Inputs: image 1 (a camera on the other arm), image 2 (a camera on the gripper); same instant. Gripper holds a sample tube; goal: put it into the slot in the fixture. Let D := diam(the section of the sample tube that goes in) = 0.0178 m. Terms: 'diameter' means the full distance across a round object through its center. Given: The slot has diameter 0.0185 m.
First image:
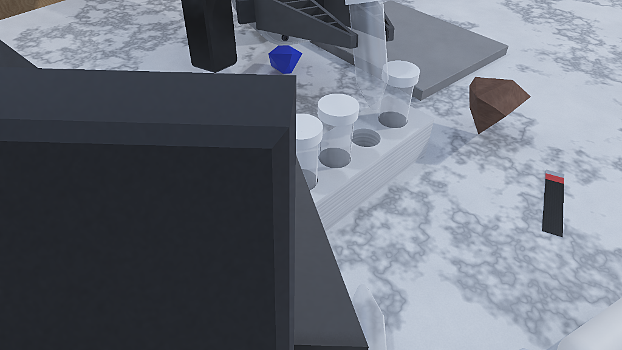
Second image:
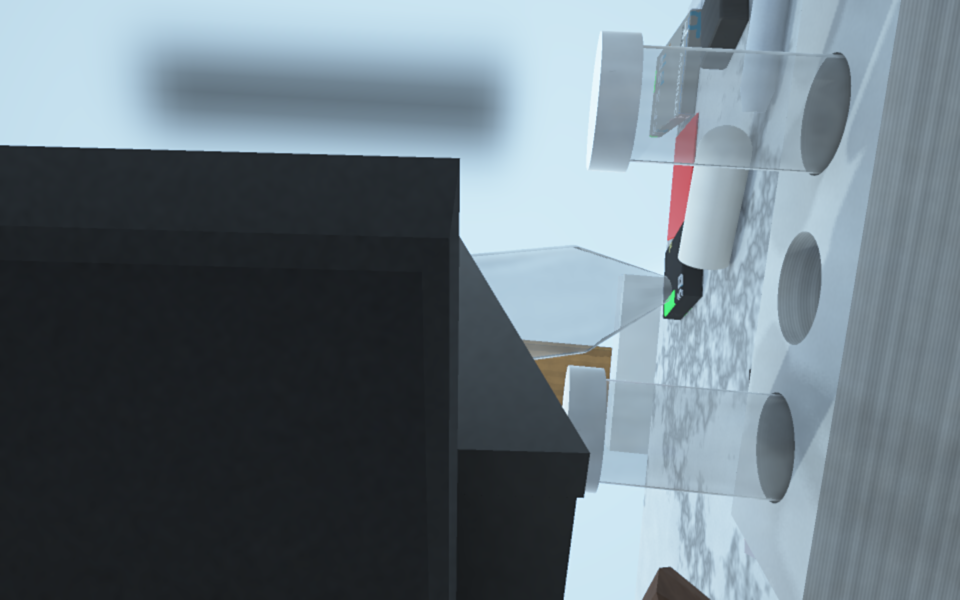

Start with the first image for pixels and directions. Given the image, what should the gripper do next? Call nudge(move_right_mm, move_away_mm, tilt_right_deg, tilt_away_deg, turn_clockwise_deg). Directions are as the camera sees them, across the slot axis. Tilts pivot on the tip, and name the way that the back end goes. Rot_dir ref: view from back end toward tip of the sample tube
nudge(-3.2, -0.4, 12, -18, 0)
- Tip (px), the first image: (374, 109)
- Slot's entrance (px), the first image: (365, 137)
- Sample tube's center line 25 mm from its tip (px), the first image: (371, 64)
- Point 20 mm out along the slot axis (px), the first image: (368, 109)
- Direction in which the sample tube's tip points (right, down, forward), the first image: [0.13, 0.92, 0.37]
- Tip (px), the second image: (665, 289)
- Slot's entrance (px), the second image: (797, 288)
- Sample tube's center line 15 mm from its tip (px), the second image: (582, 298)
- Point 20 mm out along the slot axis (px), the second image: (672, 278)
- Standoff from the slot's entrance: 20.5 mm
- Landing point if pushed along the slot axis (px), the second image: (790, 298)
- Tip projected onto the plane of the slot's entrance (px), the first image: (370, 137)
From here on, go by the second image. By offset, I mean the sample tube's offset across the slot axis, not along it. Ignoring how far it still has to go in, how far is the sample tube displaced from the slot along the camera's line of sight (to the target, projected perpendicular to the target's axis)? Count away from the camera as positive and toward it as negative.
+2.7 mm
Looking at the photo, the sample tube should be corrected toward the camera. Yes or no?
Yes
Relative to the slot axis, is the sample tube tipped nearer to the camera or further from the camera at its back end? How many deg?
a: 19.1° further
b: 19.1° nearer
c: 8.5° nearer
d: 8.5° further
b
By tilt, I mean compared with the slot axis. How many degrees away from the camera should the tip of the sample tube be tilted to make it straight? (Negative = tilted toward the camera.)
-19.1°
